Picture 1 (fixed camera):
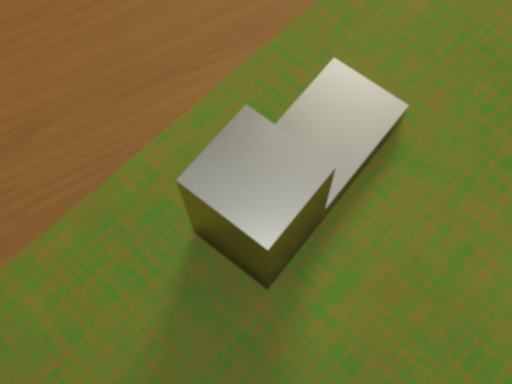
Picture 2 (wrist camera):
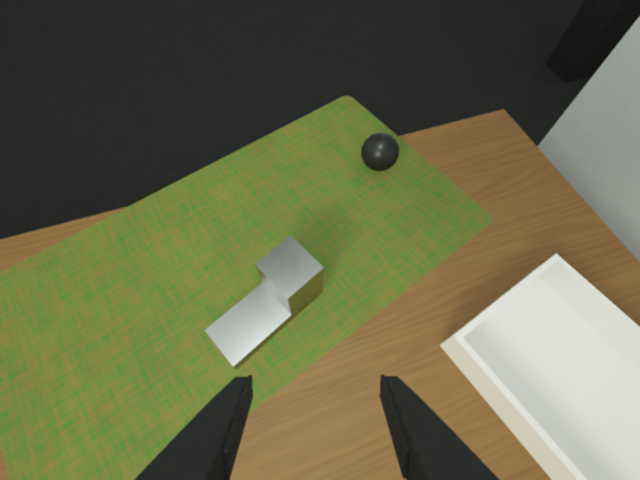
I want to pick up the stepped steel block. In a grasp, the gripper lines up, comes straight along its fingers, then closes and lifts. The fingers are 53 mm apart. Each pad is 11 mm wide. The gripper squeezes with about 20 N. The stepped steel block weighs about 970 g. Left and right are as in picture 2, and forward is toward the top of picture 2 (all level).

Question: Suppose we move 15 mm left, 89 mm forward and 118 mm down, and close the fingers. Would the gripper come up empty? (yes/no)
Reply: yes

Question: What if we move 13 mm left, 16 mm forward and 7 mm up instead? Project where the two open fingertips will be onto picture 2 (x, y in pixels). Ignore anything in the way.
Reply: (223, 344) and (348, 343)

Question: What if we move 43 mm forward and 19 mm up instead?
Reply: (255, 271) and (378, 270)

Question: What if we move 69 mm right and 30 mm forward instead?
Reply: (408, 316) and (523, 315)

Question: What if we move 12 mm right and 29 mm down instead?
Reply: (286, 392) and (393, 391)
